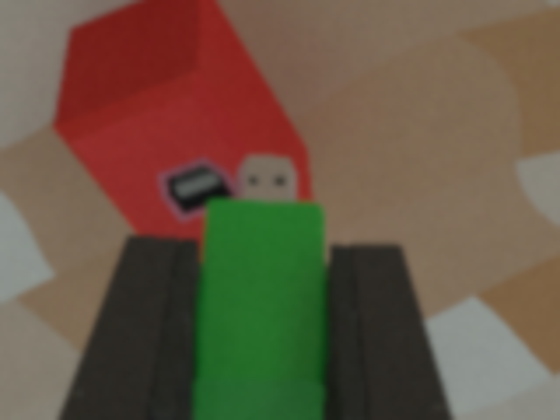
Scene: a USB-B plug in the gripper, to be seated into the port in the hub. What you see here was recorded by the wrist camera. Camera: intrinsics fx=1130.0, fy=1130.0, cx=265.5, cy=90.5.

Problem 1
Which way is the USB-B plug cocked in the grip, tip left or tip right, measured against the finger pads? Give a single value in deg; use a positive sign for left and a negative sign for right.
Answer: 0

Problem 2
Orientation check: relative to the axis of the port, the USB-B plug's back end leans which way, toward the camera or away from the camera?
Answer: toward

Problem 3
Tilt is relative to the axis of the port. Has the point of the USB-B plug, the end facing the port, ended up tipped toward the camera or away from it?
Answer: Away from it

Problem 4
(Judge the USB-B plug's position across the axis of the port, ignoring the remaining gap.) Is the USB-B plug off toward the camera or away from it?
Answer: toward

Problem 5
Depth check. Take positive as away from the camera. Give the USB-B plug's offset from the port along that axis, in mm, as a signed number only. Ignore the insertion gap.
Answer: -9.9

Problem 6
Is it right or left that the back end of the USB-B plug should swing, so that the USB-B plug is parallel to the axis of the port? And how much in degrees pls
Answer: right, 3°

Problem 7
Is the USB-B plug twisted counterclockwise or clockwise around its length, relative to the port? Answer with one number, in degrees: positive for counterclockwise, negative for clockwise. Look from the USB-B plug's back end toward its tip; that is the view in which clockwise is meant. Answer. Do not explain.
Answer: -27

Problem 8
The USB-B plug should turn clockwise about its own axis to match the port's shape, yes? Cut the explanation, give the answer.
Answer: no

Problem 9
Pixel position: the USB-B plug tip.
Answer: (266, 177)

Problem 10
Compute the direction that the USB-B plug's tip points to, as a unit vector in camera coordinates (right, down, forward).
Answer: [0.02, -0.53, 0.85]

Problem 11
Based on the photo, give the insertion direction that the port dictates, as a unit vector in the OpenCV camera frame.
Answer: [-0.03, -0.63, 0.77]

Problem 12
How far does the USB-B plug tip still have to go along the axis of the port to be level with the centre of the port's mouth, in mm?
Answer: 8.2 mm

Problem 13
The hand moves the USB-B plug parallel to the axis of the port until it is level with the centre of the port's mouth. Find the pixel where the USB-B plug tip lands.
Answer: (264, 136)

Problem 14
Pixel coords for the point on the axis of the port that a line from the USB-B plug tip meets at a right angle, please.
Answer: (196, 229)
